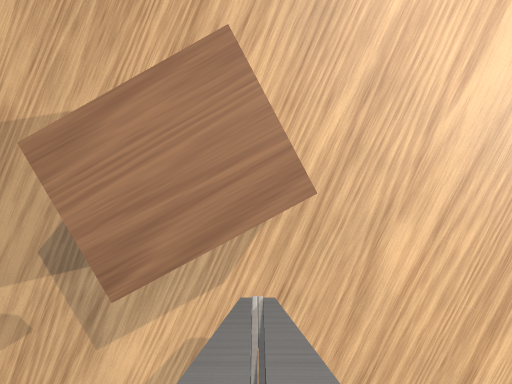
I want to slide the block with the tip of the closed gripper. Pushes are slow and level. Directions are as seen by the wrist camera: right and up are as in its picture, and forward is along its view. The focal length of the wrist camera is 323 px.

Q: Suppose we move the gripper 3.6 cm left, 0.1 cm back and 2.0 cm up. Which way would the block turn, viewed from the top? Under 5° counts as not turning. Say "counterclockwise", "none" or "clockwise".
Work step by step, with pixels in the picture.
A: The push goes from [257, 307] to [140, 244].
In the picture, it goes mostly left.
The center of mass is at [191, 167]. Projected to the push's height, it's at [178, 168].
The push's line passes below the center of mass.
Pushing left, below the center of mass, turns it clockwise.
Answer: clockwise
